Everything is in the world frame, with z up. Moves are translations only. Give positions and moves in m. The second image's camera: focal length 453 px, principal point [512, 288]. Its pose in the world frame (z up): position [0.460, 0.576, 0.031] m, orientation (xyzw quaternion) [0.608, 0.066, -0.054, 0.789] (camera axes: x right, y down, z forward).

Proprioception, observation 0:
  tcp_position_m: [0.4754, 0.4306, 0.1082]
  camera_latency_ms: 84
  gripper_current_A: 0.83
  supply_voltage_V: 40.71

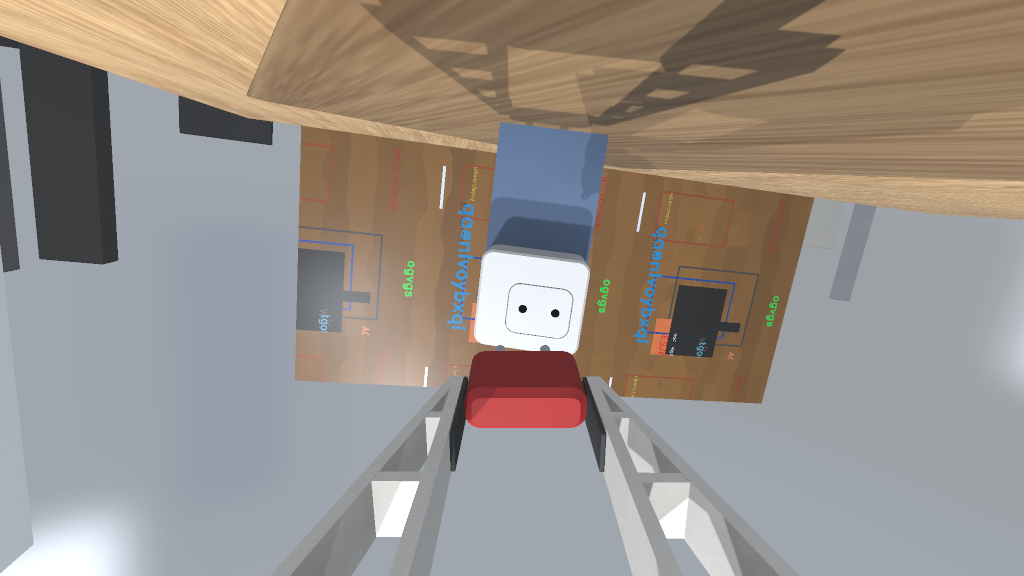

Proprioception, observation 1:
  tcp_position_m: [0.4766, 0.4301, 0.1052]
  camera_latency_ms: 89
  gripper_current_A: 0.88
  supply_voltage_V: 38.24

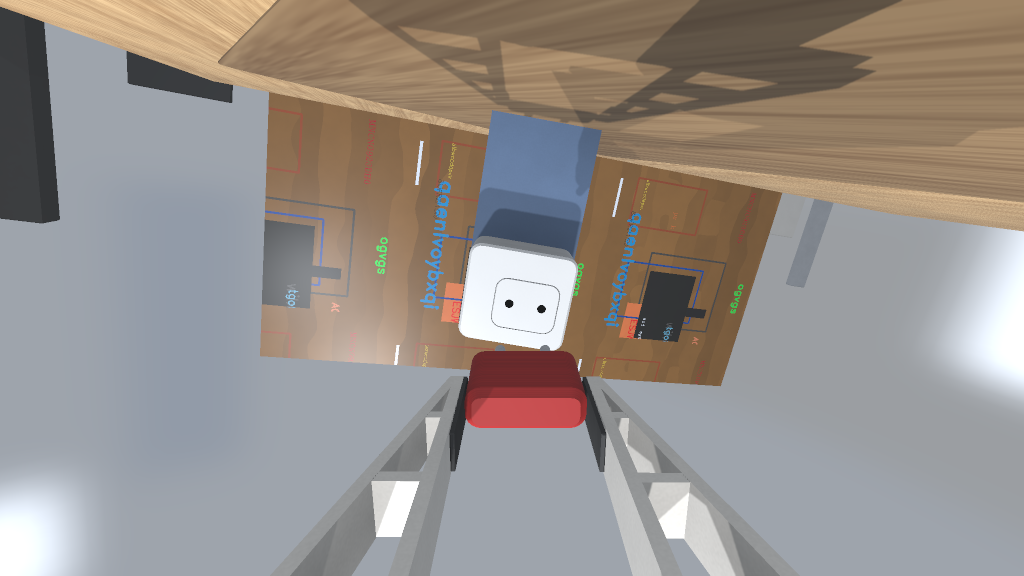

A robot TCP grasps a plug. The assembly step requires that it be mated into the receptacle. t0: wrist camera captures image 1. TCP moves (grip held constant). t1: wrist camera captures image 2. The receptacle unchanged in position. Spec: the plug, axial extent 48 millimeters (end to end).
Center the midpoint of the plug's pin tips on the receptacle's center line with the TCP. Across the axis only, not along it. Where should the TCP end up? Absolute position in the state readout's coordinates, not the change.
[0.4799, 0.4301, 0.1073]
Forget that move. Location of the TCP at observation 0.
[0.4754, 0.4306, 0.1082]
